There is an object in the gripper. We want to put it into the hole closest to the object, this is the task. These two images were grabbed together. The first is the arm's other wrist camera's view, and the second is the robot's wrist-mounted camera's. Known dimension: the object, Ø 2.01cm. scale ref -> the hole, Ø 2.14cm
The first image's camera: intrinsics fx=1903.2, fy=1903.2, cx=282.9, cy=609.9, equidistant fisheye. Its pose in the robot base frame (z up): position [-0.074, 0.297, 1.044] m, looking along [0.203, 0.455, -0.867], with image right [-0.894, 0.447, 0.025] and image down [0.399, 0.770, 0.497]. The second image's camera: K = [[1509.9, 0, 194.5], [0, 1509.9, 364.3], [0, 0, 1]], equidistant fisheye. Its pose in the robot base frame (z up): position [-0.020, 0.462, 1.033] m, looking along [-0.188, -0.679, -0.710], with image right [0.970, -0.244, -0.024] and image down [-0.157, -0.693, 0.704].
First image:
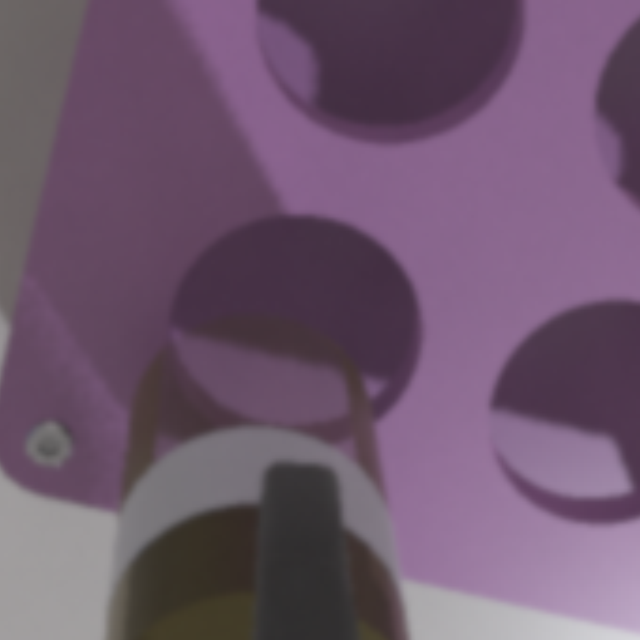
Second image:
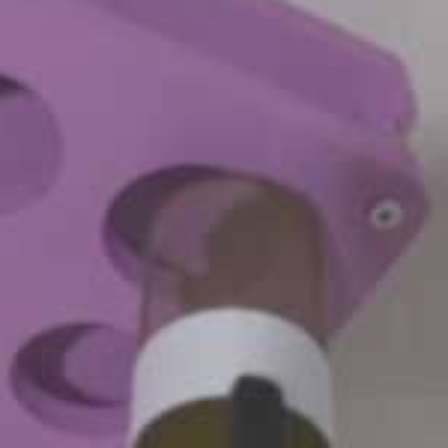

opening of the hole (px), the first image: (295, 335)
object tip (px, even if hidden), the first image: (251, 423)
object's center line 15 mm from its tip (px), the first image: (253, 504)
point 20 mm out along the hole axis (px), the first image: (304, 434)
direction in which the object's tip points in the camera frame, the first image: [-0.03, -0.50, 0.87]
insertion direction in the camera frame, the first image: [-0.03, -0.50, 0.87]
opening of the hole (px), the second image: (191, 235)
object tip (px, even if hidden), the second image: (233, 236)
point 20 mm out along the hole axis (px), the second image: (186, 353)
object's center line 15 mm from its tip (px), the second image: (232, 327)
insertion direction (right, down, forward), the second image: [0.02, -0.70, 0.71]
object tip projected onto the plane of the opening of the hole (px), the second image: (233, 206)
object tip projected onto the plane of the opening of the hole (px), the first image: (250, 396)
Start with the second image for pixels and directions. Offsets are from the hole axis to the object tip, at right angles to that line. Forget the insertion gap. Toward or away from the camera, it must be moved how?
Away from the camera
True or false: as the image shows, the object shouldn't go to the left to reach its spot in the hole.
False
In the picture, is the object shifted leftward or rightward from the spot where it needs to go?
It's shifted rightward.
